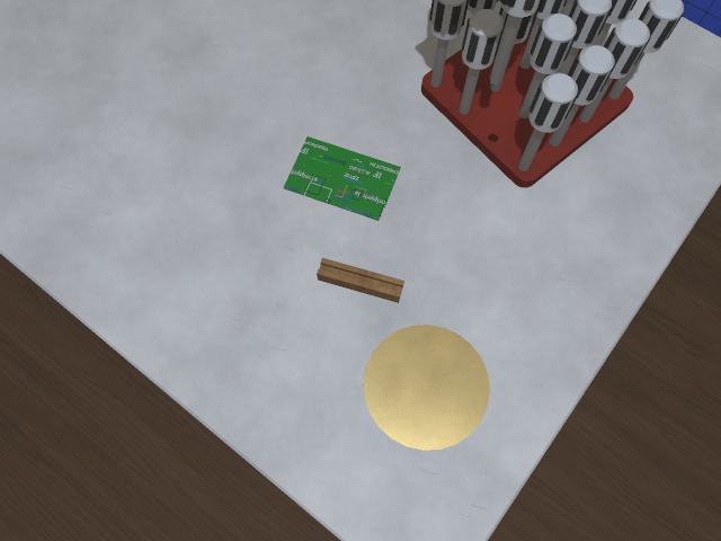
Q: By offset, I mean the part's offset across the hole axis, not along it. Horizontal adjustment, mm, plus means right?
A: 12.8 mm

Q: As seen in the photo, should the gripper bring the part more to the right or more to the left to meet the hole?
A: It should bring it more to the right.

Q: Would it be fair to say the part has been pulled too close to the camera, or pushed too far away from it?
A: pushed
